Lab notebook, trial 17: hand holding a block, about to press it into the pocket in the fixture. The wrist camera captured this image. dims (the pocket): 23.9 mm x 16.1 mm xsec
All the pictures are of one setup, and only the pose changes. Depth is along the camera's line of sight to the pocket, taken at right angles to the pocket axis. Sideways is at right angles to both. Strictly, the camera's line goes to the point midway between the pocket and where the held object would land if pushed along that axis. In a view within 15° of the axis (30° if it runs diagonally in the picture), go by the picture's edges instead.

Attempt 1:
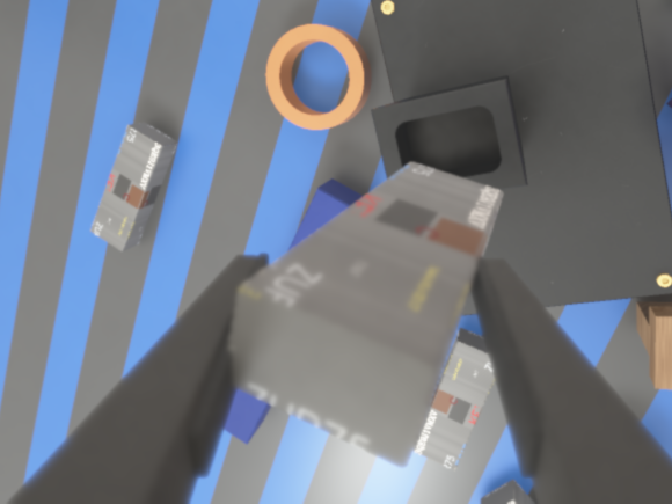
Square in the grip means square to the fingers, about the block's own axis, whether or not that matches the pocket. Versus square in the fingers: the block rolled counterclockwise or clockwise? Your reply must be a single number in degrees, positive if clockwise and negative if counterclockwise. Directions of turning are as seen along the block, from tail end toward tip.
12

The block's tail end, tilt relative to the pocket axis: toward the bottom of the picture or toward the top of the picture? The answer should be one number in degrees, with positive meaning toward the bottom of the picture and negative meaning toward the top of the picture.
1

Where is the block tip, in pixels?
[448, 201]

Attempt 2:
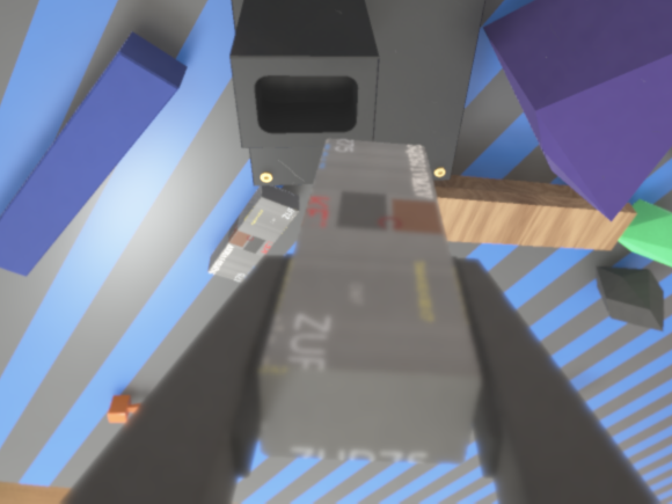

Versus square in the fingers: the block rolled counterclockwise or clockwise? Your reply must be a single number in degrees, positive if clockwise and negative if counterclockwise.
3

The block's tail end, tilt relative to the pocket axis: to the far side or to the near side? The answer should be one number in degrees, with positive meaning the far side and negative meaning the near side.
-17

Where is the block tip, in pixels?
[373, 168]

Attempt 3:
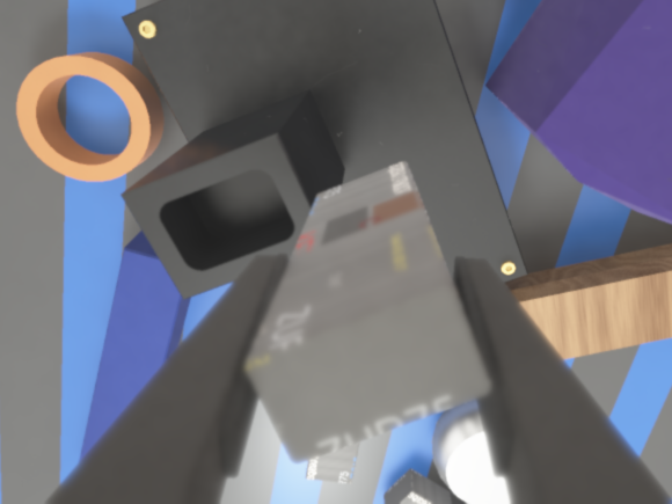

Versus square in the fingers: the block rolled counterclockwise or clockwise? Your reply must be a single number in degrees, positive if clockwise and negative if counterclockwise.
-23

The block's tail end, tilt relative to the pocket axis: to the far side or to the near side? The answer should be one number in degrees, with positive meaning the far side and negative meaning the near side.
-7

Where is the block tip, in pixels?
[371, 202]

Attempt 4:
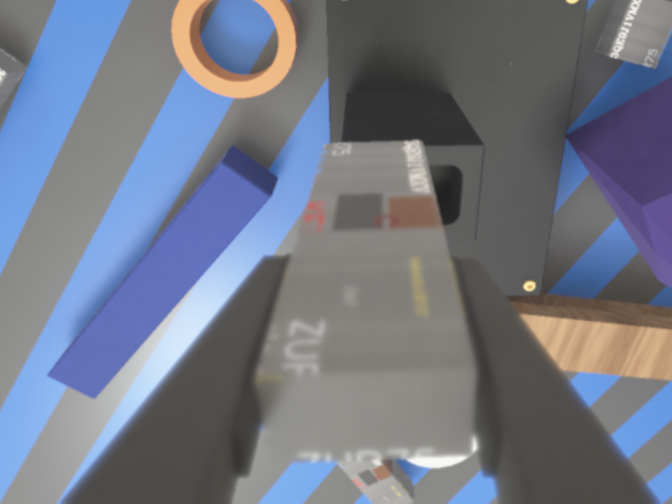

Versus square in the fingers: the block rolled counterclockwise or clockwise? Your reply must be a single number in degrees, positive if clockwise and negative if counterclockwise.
-3

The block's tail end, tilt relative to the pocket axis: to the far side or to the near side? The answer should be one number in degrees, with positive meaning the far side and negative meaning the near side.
0

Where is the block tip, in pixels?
[374, 168]

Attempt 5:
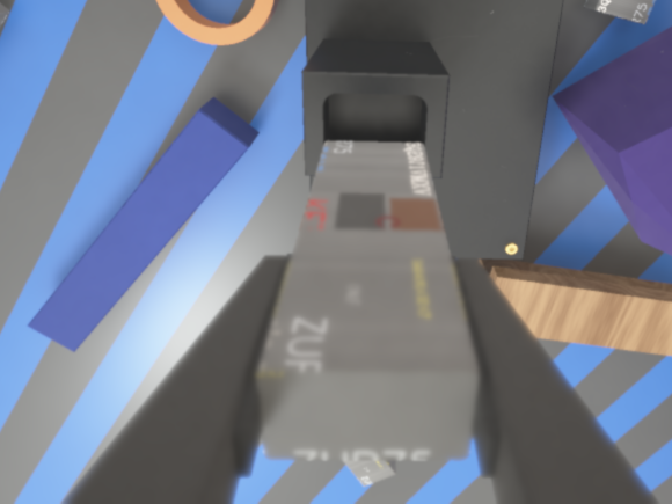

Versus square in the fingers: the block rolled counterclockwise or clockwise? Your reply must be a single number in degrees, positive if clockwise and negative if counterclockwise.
0

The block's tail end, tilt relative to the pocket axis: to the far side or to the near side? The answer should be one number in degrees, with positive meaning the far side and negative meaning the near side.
0

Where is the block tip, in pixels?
[373, 168]

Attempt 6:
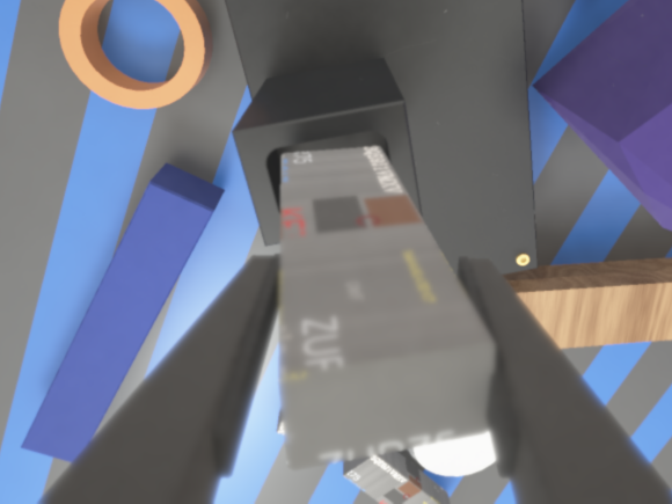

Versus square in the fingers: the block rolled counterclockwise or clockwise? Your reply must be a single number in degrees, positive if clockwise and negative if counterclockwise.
-3

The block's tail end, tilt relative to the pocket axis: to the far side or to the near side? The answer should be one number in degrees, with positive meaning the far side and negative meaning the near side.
-2

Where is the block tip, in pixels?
[333, 176]

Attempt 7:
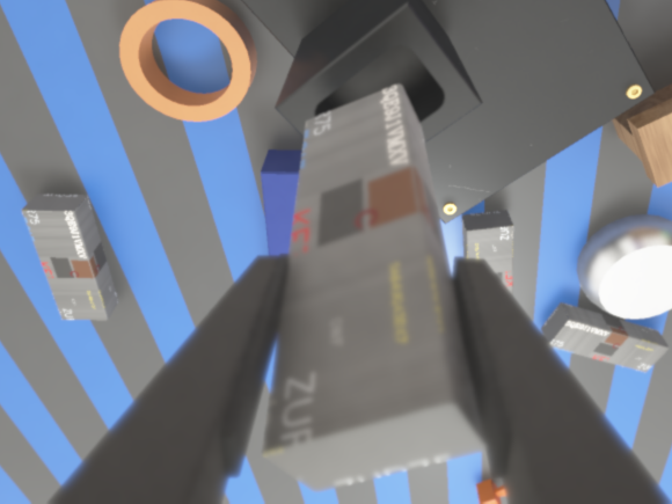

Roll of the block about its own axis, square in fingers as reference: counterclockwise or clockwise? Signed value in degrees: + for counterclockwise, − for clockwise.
25

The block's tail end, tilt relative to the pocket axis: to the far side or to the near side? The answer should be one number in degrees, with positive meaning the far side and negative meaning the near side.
8

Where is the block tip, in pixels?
[364, 125]

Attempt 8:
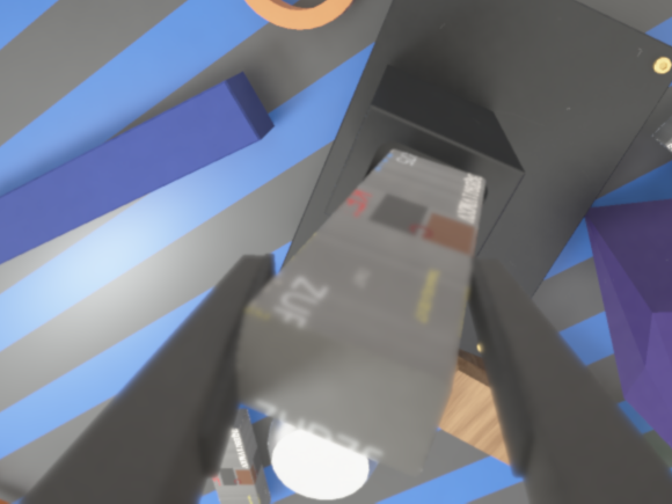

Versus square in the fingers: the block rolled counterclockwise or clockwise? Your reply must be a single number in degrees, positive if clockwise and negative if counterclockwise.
13

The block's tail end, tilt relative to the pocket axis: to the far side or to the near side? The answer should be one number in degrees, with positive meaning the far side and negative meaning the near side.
-5

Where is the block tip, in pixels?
[430, 189]
